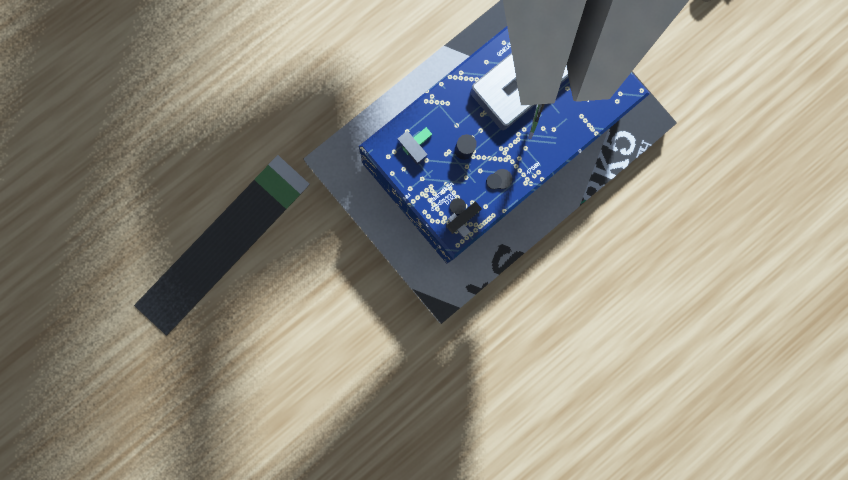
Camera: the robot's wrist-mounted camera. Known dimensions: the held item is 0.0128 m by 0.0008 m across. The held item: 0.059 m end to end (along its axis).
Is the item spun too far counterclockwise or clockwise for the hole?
Counterclockwise
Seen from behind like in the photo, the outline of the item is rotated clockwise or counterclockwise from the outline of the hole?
counterclockwise
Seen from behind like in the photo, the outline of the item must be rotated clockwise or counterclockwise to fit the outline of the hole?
clockwise
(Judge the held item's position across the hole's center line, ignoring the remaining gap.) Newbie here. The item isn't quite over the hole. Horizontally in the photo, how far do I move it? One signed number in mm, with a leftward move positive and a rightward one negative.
+1.1 mm
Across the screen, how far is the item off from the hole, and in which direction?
1.1 mm to the right
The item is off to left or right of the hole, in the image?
Right
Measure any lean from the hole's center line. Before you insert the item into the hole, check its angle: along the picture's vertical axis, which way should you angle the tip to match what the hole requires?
Up
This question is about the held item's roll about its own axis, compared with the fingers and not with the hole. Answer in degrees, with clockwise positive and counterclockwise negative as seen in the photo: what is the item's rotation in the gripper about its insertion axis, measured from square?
+20°
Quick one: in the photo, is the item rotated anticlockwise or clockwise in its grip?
It's rotated clockwise in its grip.
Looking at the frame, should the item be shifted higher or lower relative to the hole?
Higher
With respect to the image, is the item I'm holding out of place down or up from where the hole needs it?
down
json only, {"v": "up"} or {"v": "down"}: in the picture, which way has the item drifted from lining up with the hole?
{"v": "down"}
